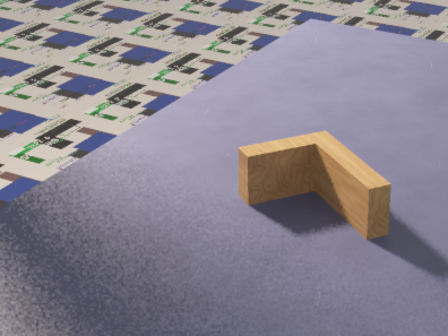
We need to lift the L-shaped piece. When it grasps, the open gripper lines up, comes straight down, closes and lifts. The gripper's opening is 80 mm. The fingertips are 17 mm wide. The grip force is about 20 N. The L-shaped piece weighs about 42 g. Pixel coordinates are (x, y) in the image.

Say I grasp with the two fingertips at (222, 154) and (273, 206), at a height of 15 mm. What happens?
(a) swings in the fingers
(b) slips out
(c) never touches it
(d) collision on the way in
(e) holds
e
